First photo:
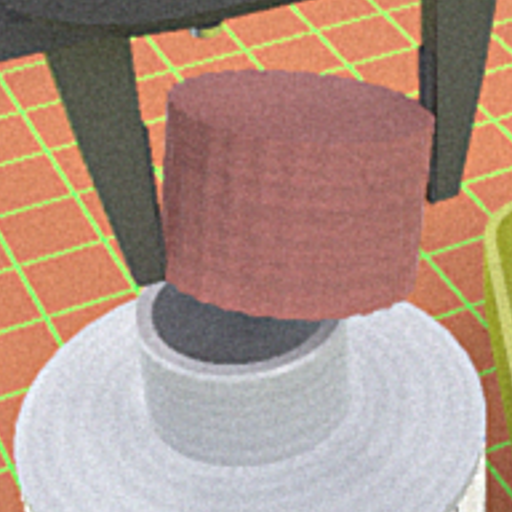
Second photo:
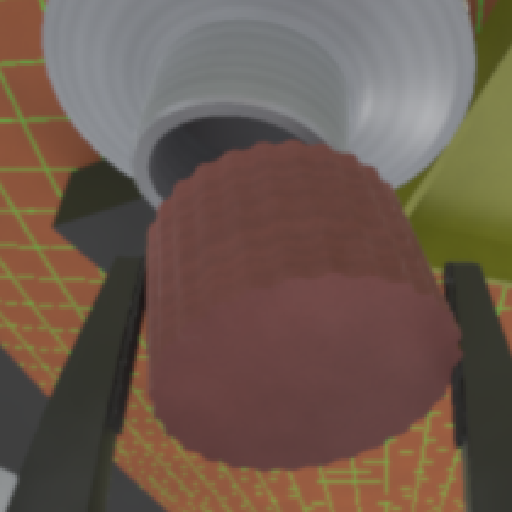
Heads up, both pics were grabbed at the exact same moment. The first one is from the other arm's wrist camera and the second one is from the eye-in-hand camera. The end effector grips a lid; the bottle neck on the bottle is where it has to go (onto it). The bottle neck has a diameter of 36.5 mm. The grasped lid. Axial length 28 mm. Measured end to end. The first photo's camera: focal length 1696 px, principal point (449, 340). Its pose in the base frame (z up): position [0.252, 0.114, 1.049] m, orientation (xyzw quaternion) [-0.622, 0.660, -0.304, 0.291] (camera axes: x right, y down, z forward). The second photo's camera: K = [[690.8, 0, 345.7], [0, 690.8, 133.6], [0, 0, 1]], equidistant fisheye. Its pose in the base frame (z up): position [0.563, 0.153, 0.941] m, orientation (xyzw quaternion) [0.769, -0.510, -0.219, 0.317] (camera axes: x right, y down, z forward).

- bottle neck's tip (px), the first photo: (239, 306)
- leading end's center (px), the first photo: (288, 270)
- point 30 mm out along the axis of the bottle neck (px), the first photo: (223, 158)
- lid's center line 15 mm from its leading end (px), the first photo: (295, 183)
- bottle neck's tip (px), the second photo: (237, 181)
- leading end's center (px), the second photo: (277, 251)
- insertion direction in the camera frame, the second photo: [0.01, -0.71, 0.70]
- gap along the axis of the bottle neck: 9.6 mm
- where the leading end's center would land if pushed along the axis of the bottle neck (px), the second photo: (282, 205)
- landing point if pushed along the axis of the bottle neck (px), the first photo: (292, 315)
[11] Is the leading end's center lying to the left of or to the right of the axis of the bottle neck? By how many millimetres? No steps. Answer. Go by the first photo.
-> 8.6 mm right
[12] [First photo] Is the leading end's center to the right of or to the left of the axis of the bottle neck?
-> right
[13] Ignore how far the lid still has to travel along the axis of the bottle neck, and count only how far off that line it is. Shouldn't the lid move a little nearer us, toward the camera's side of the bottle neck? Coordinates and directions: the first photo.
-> No
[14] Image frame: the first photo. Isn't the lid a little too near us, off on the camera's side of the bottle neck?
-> Yes
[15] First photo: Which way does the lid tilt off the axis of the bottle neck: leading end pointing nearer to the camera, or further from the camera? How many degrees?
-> 16 degrees nearer
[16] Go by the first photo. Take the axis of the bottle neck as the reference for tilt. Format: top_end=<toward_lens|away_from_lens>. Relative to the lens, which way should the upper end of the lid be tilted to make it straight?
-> top_end=toward_lens
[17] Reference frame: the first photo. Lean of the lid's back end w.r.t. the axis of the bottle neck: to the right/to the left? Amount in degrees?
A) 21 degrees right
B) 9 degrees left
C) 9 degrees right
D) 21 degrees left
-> C
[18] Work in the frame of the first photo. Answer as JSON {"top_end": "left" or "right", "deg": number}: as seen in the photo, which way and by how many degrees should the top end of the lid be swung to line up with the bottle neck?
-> {"top_end": "left", "deg": 9}
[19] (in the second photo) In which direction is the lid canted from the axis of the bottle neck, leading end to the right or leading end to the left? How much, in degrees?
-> 11 degrees left
